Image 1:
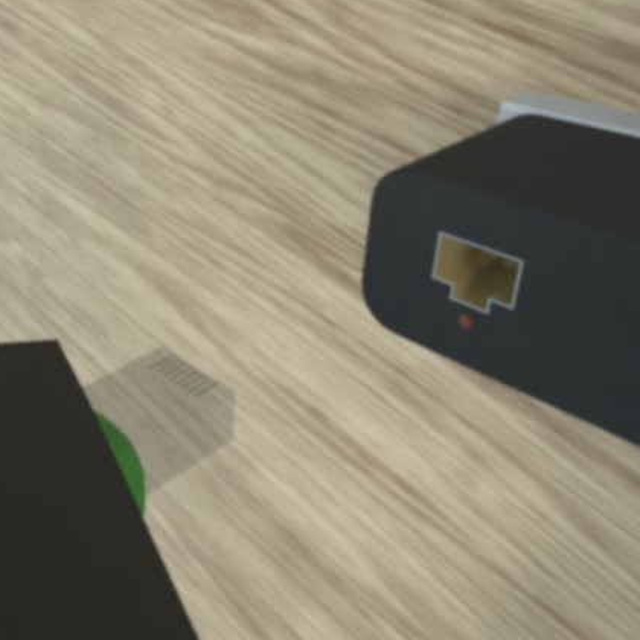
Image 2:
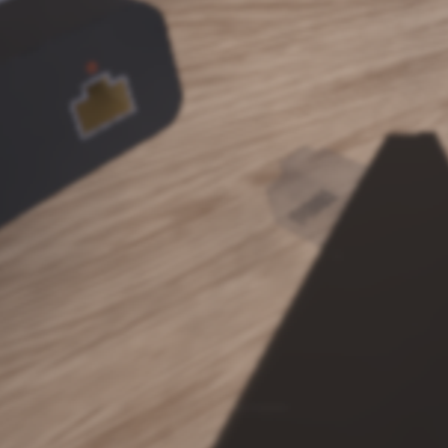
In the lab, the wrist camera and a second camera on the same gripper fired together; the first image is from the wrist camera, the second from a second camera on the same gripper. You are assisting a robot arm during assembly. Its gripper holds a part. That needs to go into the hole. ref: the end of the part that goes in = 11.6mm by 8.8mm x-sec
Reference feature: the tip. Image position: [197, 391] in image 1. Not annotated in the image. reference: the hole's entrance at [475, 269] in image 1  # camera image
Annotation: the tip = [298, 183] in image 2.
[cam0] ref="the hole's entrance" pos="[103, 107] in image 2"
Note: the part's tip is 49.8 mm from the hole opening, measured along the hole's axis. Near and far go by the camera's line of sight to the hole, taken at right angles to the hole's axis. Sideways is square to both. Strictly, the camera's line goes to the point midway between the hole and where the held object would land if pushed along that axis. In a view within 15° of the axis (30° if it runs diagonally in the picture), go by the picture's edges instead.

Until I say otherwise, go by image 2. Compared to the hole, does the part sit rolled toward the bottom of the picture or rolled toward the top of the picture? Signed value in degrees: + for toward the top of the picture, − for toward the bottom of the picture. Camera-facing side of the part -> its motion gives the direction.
0
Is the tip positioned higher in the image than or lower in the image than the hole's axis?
higher
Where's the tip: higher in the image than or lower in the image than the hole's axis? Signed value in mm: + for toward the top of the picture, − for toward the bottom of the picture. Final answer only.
4.8
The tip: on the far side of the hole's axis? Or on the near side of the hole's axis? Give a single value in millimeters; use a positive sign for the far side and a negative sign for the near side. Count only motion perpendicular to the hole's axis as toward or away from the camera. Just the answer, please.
3.9
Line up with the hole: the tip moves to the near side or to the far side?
near side
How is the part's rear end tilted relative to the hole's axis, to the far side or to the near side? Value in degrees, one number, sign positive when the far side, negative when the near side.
0
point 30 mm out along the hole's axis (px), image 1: [348, 348]
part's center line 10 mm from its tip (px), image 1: [130, 429]
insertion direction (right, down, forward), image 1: [0.75, -0.31, 0.58]
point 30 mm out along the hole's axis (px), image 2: [187, 159]
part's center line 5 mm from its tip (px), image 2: [322, 195]
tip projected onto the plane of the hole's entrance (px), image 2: [129, 94]
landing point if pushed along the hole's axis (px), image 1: [436, 254]
